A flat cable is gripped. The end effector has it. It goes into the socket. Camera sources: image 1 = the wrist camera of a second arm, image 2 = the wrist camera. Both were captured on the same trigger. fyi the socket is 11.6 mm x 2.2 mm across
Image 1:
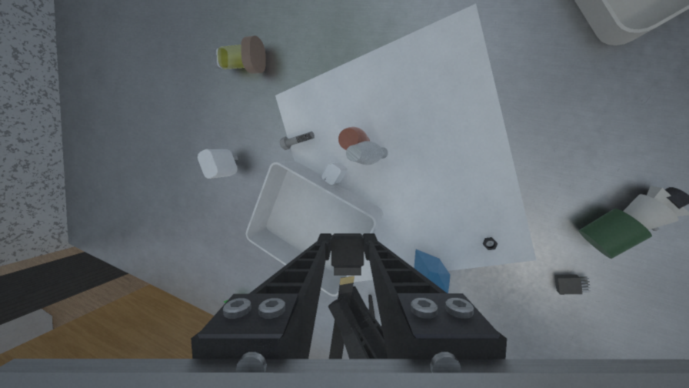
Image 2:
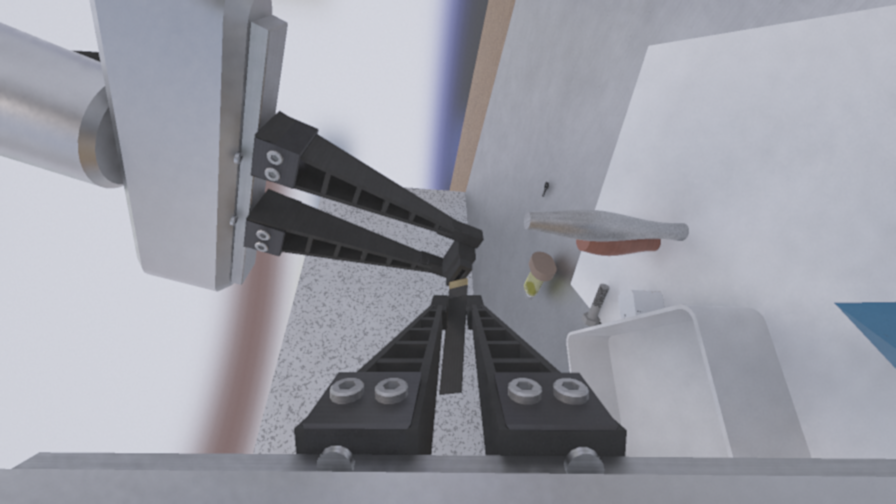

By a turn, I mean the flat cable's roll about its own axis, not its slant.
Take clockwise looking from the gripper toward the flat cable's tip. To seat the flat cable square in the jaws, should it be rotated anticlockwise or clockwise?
Clockwise
